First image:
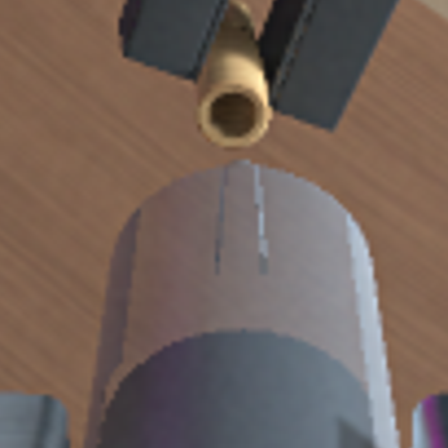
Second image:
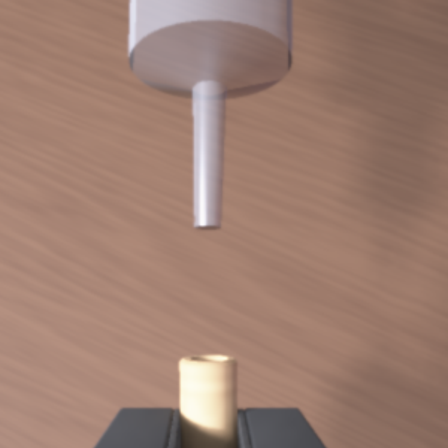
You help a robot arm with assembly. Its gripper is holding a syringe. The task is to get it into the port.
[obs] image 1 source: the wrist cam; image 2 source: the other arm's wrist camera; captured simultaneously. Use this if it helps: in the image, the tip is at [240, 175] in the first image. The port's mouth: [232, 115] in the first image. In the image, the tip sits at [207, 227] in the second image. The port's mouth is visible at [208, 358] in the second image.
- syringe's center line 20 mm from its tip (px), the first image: [240, 274]
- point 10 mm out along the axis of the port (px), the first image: [237, 149]
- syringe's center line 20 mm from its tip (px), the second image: [210, 77]
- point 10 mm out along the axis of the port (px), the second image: [208, 281]
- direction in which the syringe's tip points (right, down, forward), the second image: [-0.02, 1.00, -0.06]
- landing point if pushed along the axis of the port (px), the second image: [208, 358]
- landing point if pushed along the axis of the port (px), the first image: [232, 115]
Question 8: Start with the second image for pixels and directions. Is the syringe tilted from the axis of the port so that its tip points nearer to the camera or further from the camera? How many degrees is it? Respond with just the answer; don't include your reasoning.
nearer, 4 degrees
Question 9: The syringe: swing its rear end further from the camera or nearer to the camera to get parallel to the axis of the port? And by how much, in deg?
nearer, 4 degrees
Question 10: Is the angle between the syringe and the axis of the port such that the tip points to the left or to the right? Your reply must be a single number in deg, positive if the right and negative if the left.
-1
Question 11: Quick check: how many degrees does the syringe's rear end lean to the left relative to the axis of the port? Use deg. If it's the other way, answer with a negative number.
-1
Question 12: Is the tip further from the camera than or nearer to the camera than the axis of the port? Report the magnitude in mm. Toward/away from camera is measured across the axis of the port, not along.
0.0 mm
